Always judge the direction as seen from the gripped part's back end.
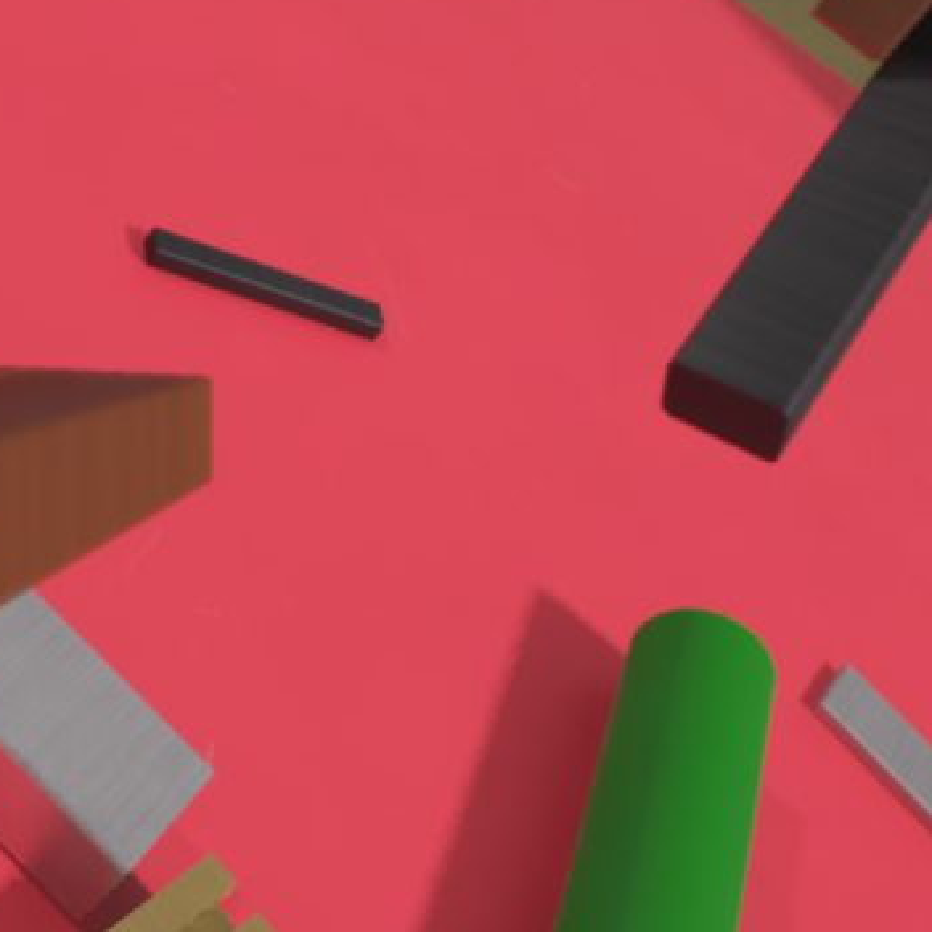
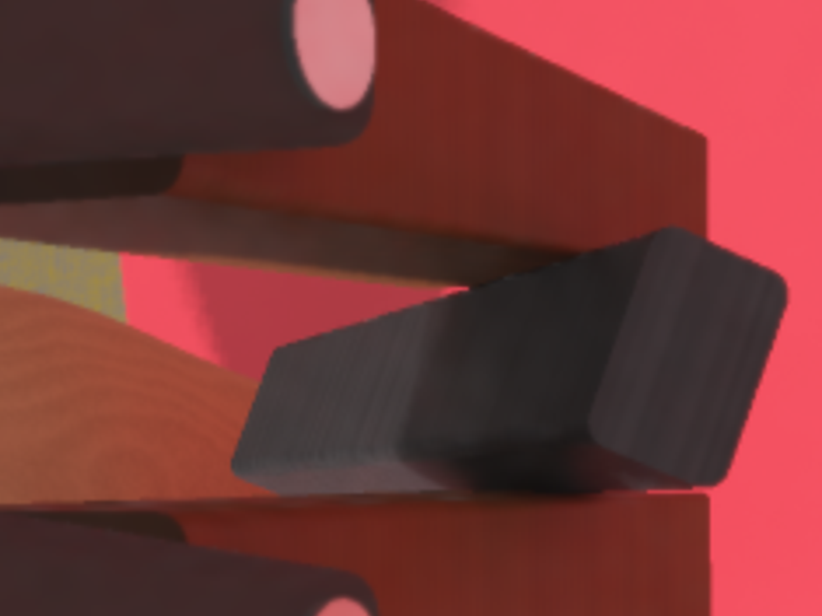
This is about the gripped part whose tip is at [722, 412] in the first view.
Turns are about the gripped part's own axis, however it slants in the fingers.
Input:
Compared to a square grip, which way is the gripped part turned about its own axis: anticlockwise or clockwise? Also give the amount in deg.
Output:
clockwise, 22°
